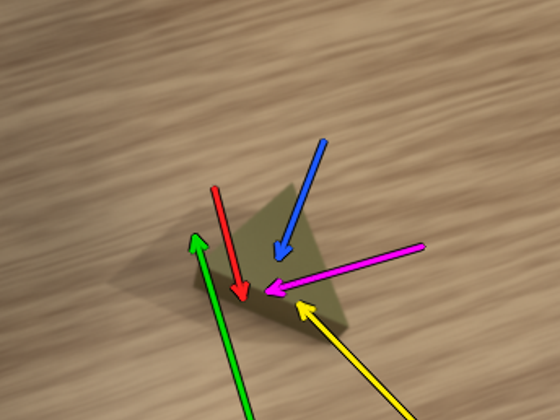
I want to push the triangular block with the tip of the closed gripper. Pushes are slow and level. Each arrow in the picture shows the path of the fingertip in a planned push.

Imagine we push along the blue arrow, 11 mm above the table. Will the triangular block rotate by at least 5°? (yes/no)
yes
